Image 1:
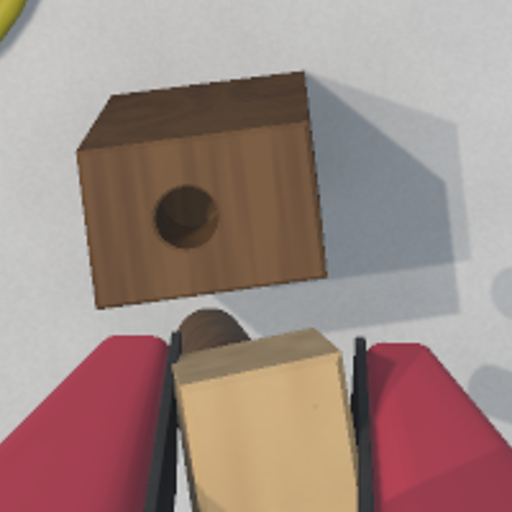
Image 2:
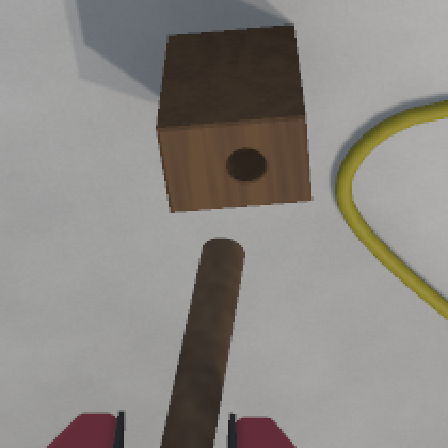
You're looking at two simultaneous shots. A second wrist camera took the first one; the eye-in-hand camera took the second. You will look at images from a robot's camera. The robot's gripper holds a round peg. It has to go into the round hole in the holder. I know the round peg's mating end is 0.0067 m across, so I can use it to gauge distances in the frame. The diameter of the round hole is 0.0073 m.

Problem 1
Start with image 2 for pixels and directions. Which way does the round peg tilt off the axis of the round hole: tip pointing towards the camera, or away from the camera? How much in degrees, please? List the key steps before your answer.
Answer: Tip at [223, 250]
30 mm back along its center line: [192, 418]
If it were straight, that would be at [222, 394]
The difference has a component of 27.8 px away from the camera
At about 5.49 px/mm, that's 27.8 / 5.49 = 5.1 mm
Its rear end leans asin(5.1 / 30) = 10° that way, so its tip points towards the camera
Final answer: 10 degrees towards
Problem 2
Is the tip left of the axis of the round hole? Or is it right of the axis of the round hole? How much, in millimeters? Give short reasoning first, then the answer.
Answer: Tip at [223, 250], round hole at [246, 166]
Gap along the axis ≈ 31.2 mm
Pushed straight in, it lands at [225, 144]
Its miss has a component of 20.8 px left
Scale that way ≈ 5.48 px/mm
Offset = 20.8 / 5.48 = 3.8 mm
Final answer: 3.8 mm left
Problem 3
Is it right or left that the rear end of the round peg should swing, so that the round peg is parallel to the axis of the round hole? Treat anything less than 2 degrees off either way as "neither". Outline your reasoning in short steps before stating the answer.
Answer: Tip at [223, 250]
30 mm back along its center line: [192, 418]
If it were straight, that would be at [222, 394]
The difference has a component of 30.9 px left
At about 7.74 px/mm, that's 30.9 / 7.74 = 4.0 mm
Its rear end leans asin(4.0 / 30) = 8° that way, so its tip points right
Final answer: Right
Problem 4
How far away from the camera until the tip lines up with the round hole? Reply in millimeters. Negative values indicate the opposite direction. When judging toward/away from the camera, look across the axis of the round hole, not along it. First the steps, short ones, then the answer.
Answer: Image 2: tip at [223, 250], round hole at [246, 166]
Image 1: tip at [208, 342], round hole at [186, 218]
Let g be the gap along the axis, d the offset away from image 2's camera, and s the offset to the right in image 2
s ≈ -3.8 mm
In image 2 it looks 12.9 mm out along the axis: 0.54 g + 0.84 d + 0.02 s = 12.9
In image 1 it looks 11.0 mm out along the axis: 0.24 g - 0.94 d + 0.25 s = 11.0
Solving: g = 31.4 mm, d = -4.7 mm
Final answer: 4.7
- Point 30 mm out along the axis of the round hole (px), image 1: [168, 293]
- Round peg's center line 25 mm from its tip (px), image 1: [234, 384]
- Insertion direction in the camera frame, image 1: [-0.09, -0.04, 0.99]
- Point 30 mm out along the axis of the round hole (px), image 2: [248, 269]
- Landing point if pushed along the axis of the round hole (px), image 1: [220, 257]
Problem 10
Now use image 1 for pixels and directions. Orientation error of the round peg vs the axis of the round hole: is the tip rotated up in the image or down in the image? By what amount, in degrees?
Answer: 10 degrees down
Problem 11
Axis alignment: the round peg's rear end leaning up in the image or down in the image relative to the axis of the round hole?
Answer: Up
